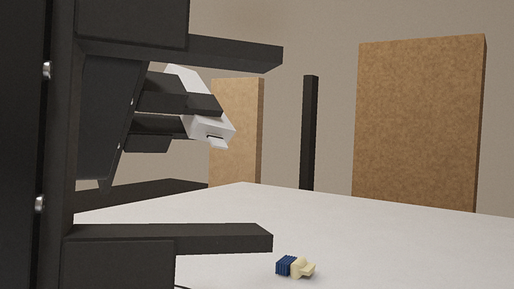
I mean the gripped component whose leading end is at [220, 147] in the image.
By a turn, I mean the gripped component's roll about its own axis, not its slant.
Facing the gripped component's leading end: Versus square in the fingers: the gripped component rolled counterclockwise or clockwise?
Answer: clockwise
